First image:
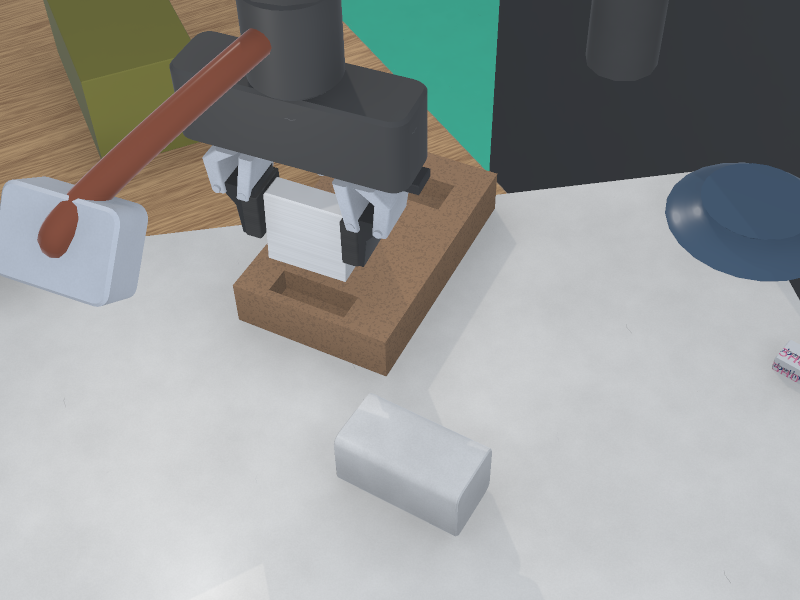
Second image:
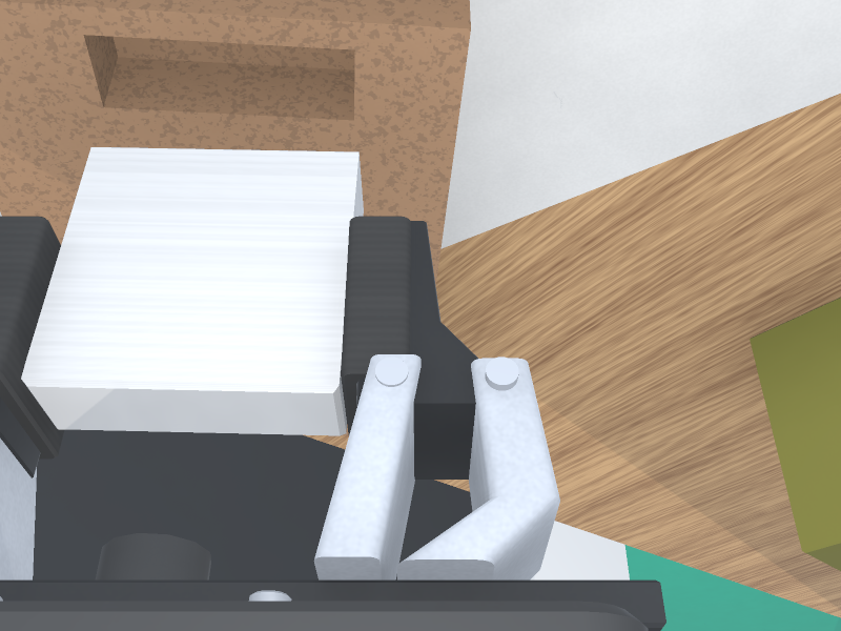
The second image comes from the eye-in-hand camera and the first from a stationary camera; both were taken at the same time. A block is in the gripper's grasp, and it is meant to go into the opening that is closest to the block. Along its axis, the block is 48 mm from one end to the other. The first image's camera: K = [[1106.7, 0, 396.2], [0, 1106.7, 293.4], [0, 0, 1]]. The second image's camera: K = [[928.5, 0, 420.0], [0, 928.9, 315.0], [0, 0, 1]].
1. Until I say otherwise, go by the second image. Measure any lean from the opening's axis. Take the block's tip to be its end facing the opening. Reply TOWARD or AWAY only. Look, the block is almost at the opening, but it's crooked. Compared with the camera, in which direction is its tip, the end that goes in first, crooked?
TOWARD
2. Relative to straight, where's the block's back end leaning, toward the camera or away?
It's leaning away from the camera.
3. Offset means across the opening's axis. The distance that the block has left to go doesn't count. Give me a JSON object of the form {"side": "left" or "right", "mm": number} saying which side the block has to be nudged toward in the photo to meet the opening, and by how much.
{"side": "left", "mm": 4}
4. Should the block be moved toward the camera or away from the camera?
toward the camera
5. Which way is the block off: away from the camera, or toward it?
away
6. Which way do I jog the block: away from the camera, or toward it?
toward
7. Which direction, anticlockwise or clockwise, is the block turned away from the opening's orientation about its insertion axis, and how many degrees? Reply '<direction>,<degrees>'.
anticlockwise,4
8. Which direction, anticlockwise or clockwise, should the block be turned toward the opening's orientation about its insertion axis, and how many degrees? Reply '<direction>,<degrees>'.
clockwise,4
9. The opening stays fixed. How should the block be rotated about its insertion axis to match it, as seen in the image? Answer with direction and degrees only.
clockwise 4 degrees
